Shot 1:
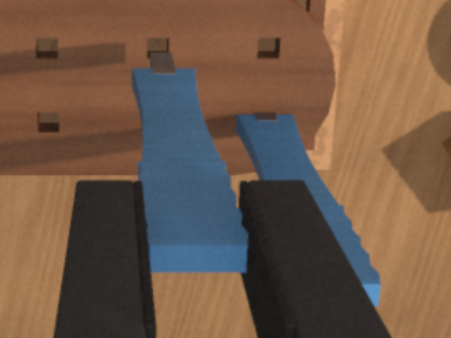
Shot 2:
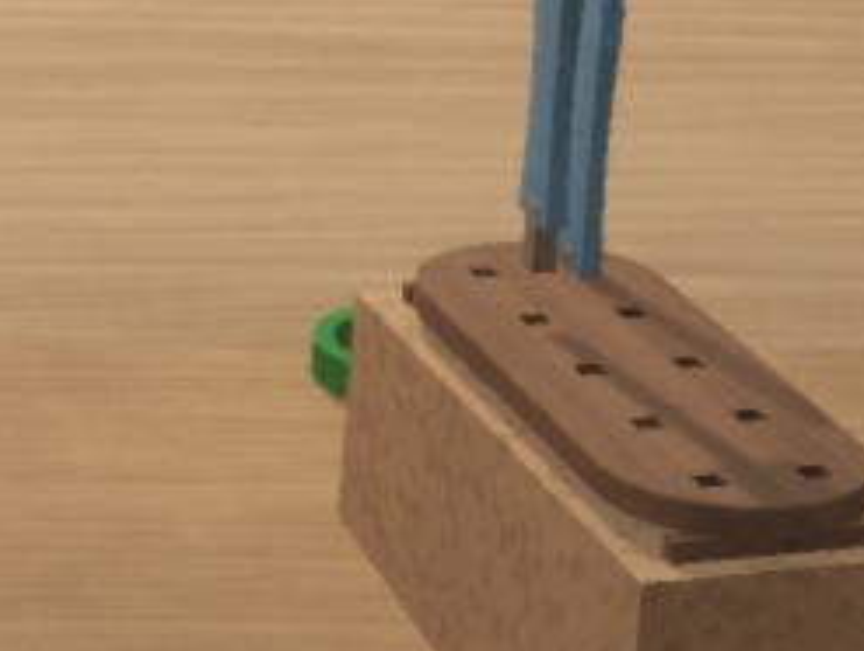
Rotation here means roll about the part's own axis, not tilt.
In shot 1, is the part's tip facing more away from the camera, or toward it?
Away
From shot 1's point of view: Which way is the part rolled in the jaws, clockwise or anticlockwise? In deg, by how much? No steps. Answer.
0.0 degrees
